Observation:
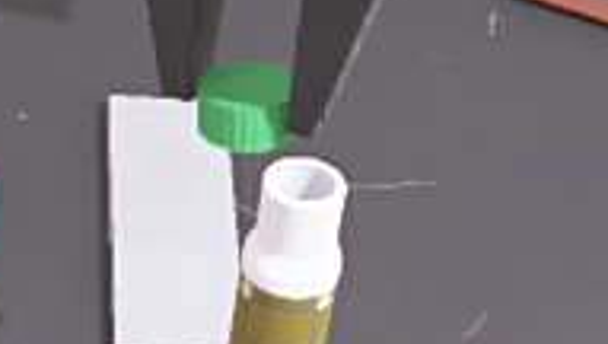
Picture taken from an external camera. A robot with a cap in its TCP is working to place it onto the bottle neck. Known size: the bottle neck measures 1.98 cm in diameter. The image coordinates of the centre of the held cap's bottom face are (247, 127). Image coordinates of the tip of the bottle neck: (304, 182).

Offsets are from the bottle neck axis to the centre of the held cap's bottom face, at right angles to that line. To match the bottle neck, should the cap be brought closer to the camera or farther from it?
Closer
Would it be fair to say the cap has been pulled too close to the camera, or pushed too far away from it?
pushed
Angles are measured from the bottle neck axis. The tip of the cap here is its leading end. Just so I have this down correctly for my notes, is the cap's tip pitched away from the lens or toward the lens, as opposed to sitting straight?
Toward
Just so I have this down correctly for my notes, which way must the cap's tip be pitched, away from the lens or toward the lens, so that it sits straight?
Away
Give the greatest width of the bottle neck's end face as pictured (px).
81 px
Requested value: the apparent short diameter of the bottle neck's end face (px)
48 px
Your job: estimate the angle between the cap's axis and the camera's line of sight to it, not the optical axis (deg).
61°
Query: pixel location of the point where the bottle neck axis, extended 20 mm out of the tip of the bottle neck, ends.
(317, 113)
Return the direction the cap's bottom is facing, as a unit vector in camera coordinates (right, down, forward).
[0.02, 0.78, 0.62]
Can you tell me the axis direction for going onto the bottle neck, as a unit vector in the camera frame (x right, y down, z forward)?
[-0.08, 0.72, 0.69]
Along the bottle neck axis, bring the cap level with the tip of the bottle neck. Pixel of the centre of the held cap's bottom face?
(245, 139)
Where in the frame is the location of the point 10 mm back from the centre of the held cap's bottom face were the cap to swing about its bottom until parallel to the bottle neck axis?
(252, 93)
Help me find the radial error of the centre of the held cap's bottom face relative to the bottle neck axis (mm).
21.2 mm
